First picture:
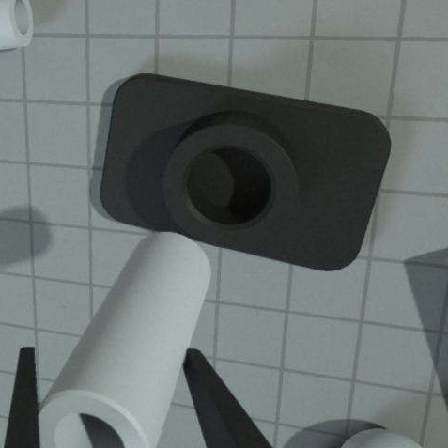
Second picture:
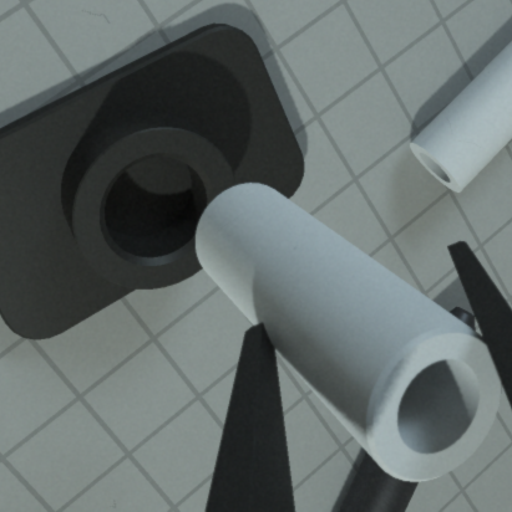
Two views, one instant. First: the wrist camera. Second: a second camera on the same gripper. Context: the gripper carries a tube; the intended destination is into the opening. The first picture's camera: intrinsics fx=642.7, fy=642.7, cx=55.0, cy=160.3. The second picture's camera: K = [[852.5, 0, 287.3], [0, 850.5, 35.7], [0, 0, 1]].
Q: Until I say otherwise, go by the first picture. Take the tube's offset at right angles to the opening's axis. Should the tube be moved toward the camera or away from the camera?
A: toward the camera

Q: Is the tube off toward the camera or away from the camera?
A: away from the camera

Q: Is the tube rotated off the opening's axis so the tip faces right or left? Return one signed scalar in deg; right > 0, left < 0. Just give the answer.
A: 2
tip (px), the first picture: (169, 269)
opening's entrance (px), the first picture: (227, 188)
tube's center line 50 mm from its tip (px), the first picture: (111, 397)
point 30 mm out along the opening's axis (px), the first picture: (218, 228)
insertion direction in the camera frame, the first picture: [0.32, -0.30, 0.90]
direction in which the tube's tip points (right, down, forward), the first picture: [0.36, -0.30, 0.88]
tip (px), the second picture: (245, 234)
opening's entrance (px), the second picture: (158, 209)
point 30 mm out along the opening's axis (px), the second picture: (195, 260)
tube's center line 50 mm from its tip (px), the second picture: (386, 359)
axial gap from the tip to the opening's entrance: 4.4 cm
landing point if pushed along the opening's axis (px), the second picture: (180, 165)
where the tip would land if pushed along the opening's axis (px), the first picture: (193, 203)
